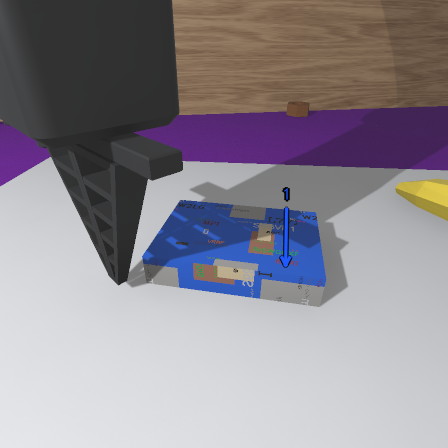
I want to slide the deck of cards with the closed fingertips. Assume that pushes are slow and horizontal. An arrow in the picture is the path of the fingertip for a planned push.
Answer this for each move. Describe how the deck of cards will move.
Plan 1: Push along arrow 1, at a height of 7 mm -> It slides, and turns clockwise by about 45° (seen from above).
